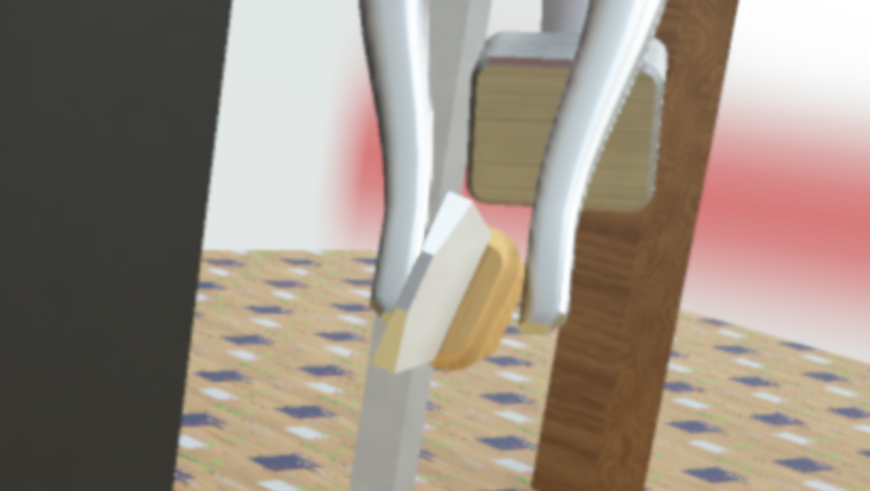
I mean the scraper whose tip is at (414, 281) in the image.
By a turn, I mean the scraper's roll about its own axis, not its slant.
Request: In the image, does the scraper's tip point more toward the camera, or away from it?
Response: toward

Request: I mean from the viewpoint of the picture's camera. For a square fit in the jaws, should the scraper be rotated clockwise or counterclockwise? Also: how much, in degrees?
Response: 19.3 degrees counterclockwise
